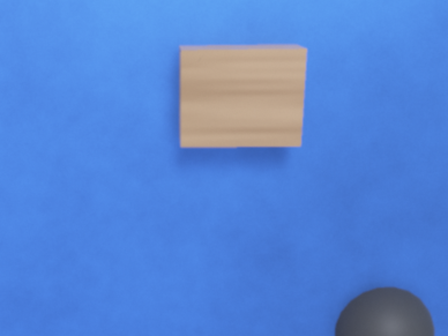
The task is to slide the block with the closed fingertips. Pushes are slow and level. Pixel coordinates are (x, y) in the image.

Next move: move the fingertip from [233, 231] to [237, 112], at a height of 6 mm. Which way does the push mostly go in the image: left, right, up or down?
up

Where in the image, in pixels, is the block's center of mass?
[239, 95]

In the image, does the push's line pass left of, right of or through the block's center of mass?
Through it

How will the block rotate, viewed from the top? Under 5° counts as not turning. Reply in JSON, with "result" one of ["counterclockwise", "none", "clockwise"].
{"result": "none"}
